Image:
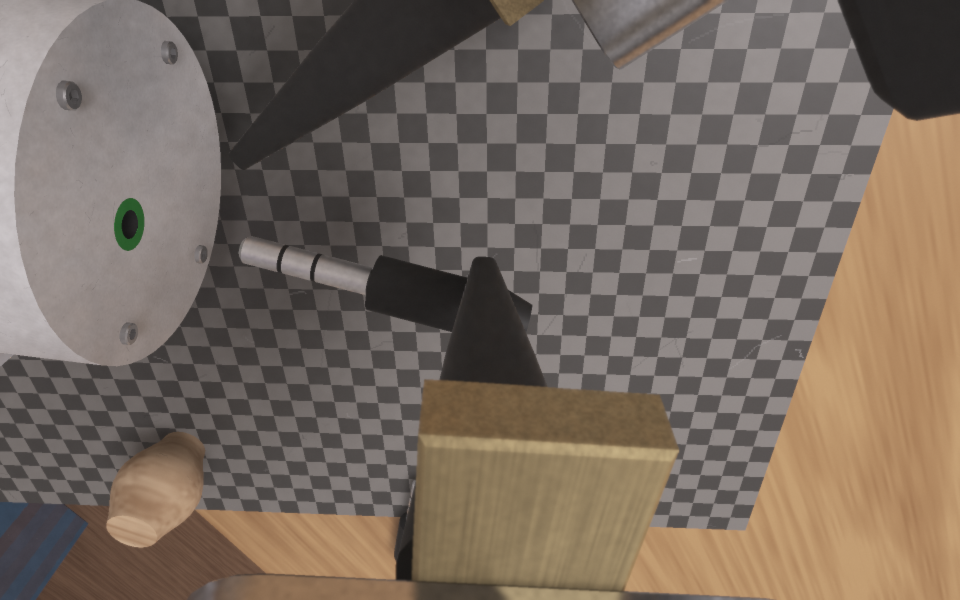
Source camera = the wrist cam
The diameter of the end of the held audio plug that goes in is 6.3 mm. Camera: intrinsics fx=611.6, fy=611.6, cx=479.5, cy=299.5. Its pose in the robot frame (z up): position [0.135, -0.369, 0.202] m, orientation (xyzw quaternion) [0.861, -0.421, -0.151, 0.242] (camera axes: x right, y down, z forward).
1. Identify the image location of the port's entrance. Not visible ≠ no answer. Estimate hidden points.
x=129, y=224

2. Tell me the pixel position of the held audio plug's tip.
x=243, y=248

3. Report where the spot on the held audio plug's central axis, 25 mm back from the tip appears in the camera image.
x=352, y=276

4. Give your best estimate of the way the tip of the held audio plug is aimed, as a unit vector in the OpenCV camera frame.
[-0.97, -0.25, 0.01]

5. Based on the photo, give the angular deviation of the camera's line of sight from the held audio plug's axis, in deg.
68

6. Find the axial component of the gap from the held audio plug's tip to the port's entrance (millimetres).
28.2

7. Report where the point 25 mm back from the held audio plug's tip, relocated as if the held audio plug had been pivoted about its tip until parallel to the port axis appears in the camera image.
x=355, y=262

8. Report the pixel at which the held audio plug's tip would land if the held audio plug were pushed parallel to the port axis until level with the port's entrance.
x=115, y=232

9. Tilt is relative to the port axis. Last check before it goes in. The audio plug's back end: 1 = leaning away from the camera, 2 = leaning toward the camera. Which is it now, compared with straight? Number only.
2

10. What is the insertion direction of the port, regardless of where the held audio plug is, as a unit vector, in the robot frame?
[-0.51, 0.86, 0.00]

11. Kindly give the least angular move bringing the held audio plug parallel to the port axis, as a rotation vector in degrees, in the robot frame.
[5, 3, 5]

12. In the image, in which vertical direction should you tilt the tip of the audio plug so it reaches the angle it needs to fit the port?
Down

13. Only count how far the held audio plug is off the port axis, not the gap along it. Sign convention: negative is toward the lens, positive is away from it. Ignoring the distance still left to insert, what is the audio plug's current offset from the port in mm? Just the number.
-5.1

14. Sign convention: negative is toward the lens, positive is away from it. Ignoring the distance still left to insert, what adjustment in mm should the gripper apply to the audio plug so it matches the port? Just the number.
5.1
